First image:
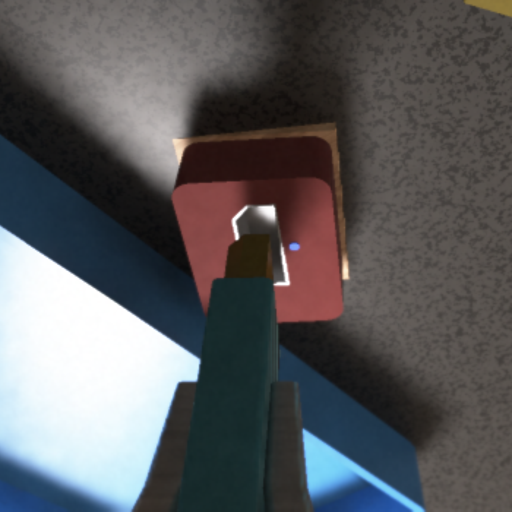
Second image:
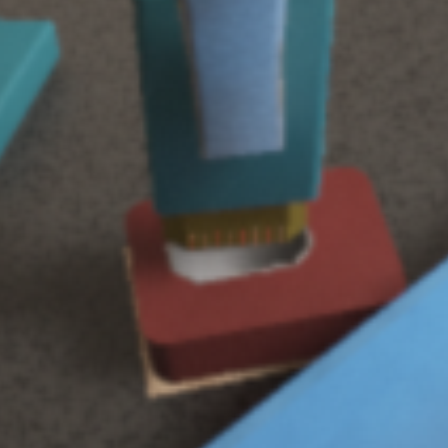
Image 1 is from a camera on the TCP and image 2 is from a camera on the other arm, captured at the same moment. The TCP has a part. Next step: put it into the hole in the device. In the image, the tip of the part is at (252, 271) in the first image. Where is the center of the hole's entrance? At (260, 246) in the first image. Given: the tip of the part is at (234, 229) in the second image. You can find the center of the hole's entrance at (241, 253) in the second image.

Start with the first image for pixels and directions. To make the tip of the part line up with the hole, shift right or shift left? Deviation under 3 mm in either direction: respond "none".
none
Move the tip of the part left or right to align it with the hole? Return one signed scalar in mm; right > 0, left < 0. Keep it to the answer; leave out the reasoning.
+1.0
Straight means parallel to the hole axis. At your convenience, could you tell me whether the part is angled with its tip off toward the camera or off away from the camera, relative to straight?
Toward
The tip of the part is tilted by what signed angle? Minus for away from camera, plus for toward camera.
+2°
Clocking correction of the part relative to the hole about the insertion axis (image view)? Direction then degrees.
CCW 4 deg
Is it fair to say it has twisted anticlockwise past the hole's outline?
No
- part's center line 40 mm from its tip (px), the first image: (230, 487)
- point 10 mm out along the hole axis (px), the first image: (256, 286)
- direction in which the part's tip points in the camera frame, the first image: [0.00, -0.64, 0.77]
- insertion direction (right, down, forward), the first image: [0.00, -0.61, 0.79]
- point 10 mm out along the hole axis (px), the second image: (238, 212)
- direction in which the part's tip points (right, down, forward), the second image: [-0.04, 0.56, 0.83]
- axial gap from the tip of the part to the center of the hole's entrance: 7.1 mm
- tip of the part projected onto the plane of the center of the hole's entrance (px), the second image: (236, 257)
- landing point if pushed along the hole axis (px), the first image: (255, 243)
